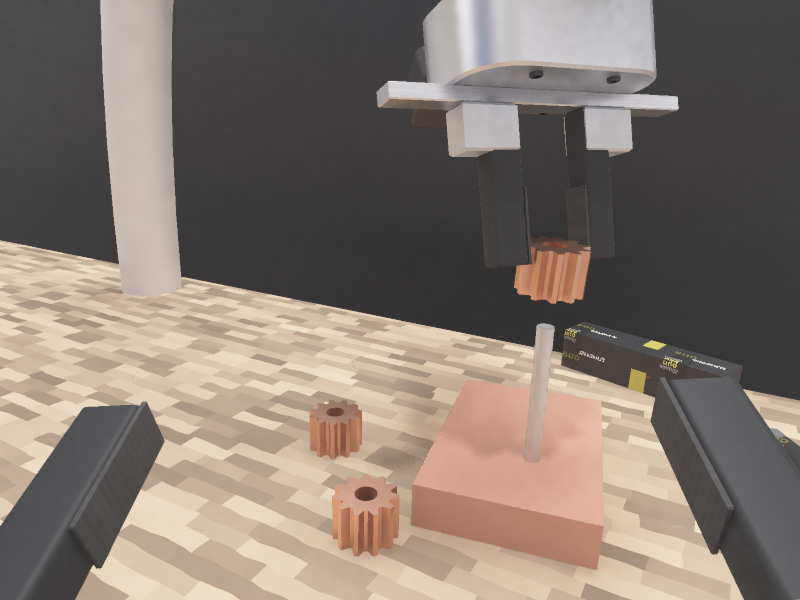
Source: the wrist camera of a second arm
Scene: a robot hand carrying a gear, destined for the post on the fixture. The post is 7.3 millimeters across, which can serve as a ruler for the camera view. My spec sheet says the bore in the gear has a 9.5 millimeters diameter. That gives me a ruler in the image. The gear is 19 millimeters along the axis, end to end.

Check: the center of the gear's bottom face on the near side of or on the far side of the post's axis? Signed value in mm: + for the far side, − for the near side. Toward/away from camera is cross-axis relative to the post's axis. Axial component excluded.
-4.2

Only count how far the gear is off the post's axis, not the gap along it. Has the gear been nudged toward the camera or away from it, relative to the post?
Toward it

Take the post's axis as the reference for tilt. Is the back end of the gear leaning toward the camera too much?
Yes

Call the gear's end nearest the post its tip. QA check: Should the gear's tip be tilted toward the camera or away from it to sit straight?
The tip should be tilted 3° toward the camera.
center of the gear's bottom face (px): (548, 291)
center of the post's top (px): (545, 326)
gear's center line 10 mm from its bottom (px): (552, 267)
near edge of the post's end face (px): (545, 329)
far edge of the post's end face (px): (546, 323)
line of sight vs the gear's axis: 71°
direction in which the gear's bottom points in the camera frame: [-0.05, 0.93, 0.36]
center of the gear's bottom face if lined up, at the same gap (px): (549, 288)
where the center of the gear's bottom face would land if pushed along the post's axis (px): (544, 329)
